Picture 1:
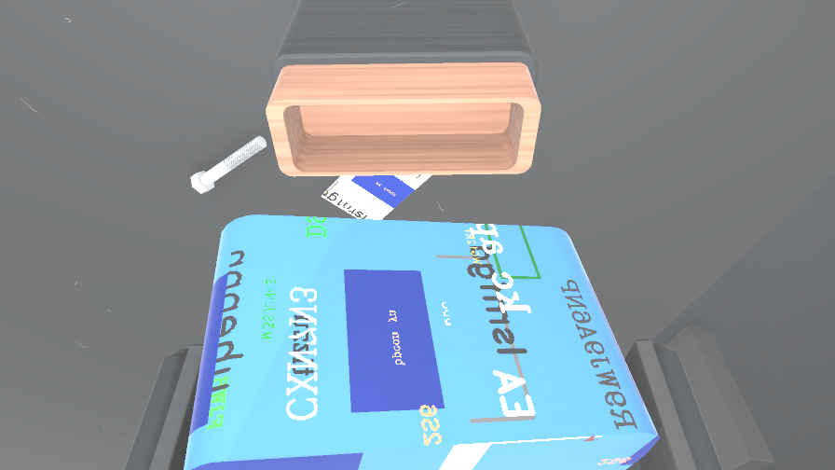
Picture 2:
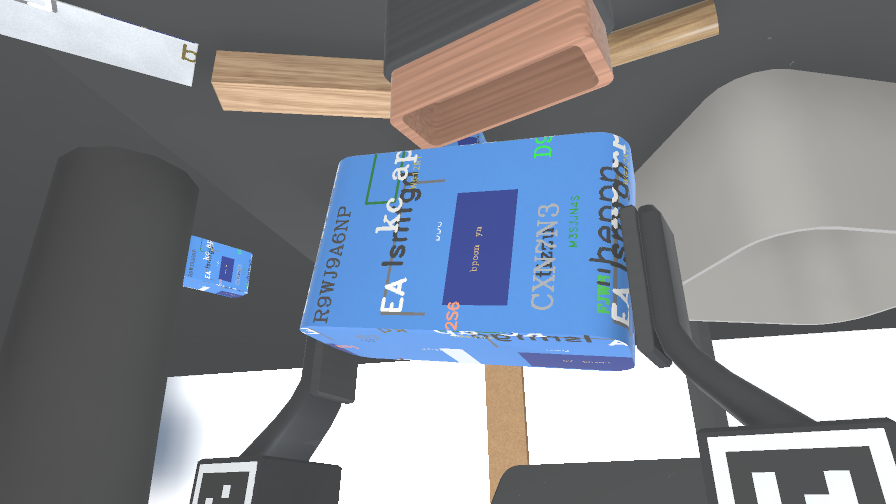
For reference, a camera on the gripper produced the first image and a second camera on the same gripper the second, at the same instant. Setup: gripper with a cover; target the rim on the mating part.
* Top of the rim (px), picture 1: (404, 139)
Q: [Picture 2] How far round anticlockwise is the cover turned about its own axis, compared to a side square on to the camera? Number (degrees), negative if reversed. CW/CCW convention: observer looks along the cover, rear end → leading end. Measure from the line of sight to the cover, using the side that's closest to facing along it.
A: 21
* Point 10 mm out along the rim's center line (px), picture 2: (498, 141)
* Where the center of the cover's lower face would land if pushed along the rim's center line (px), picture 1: (403, 178)
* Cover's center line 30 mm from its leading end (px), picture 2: (462, 337)
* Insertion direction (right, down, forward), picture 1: [-0.01, -0.69, 0.72]
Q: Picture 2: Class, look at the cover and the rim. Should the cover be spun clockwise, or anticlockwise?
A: anticlockwise
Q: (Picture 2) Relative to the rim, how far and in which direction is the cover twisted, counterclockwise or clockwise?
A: It's twisted 12° clockwise.
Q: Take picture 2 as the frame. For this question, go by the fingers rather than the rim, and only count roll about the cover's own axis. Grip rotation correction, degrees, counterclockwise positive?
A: +12°
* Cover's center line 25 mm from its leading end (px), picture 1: (424, 424)
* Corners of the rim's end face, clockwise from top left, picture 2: (385, 119), (590, 32), (616, 81), (426, 152)
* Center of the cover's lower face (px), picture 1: (401, 268)
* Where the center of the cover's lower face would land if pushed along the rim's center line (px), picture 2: (477, 77)
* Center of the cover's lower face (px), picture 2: (481, 177)
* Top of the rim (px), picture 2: (496, 101)
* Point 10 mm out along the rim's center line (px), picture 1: (403, 173)
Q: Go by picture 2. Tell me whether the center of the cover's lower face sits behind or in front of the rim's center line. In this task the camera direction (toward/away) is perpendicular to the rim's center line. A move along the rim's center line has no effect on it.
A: In front
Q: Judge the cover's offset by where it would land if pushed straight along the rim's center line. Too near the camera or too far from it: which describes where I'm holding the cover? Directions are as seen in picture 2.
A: Too near the camera.
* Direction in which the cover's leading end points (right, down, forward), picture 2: [0.13, -0.92, 0.37]
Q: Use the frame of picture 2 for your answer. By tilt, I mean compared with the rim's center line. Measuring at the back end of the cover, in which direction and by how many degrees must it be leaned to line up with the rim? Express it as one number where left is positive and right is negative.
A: -8°
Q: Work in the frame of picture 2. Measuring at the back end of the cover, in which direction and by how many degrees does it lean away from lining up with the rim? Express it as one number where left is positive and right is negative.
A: +8°
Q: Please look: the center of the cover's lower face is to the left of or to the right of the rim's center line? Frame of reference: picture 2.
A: Left
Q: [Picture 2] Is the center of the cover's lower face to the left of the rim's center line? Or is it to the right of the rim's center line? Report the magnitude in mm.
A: Left, 3.5 mm
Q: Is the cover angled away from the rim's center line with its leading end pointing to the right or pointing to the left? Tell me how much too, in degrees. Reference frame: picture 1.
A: Left, 8 deg
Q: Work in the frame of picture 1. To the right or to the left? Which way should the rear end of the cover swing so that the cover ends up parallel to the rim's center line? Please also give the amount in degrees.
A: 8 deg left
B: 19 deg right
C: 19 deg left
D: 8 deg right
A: A
